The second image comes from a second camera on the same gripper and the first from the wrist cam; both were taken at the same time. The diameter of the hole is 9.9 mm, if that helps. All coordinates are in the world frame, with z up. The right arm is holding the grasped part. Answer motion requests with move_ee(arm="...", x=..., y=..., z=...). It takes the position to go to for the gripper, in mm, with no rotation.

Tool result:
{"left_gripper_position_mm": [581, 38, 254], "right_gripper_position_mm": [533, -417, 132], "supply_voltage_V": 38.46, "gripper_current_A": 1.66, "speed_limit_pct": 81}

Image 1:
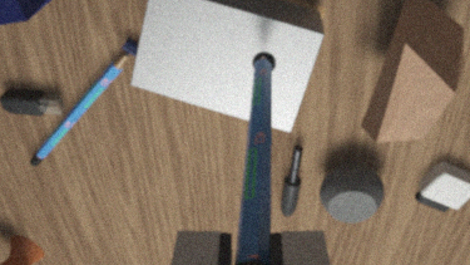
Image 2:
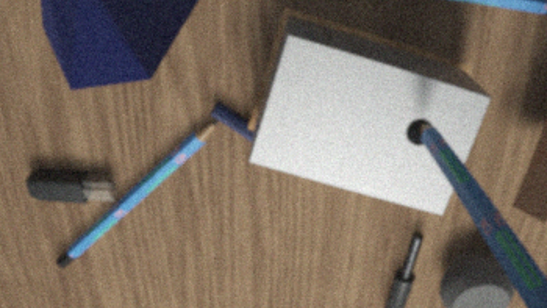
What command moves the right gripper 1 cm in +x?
move_ee(arm="right", x=543, y=-417, z=132)
